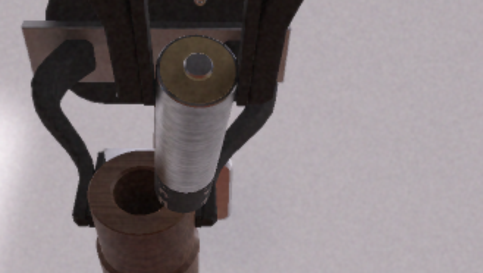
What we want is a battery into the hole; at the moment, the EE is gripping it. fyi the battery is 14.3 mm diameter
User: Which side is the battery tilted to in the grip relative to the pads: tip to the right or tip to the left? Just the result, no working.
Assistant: left
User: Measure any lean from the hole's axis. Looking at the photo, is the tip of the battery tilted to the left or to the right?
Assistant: To the left.
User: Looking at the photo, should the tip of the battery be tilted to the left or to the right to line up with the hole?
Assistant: To the right.
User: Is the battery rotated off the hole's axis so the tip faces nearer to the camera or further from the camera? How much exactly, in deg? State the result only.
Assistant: further, 15°
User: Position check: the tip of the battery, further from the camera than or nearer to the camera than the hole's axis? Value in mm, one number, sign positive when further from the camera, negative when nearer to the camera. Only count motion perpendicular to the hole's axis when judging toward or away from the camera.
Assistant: -6.8
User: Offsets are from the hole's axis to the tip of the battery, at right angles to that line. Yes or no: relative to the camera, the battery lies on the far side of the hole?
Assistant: No
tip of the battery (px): [182, 187]
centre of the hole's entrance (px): [141, 190]
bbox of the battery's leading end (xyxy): [155, 162, 210, 213]
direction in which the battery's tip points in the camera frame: [-0.08, 0.27, 0.96]
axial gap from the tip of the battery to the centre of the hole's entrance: 8.4 mm
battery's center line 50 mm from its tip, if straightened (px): [178, 13]
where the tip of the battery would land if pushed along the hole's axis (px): [183, 206]
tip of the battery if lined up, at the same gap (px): [138, 170]
